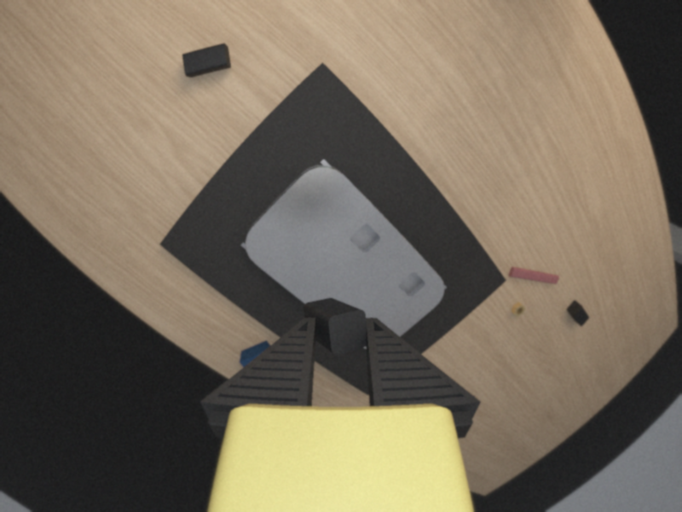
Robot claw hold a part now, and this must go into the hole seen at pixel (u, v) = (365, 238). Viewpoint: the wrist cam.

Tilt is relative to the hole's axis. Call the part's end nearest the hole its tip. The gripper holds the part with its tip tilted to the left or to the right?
The tip is tilted to the left.

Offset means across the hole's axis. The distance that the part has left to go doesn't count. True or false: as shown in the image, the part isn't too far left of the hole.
False

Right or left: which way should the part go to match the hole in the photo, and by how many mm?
Right, 38.9 mm

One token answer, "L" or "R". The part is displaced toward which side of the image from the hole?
L

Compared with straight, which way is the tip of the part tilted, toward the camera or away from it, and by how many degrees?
Away from the camera, 13.1°

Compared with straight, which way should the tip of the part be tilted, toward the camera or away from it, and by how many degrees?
Toward the camera, 13.1°
